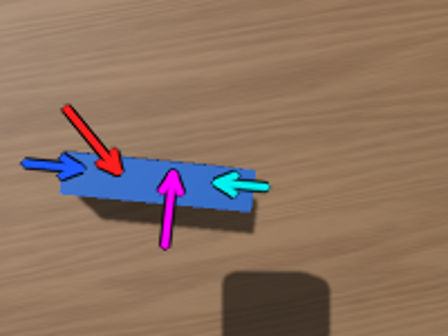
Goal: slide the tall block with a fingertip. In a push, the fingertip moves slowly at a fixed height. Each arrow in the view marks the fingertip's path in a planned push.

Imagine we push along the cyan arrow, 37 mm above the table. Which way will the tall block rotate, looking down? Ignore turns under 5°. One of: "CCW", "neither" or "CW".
neither
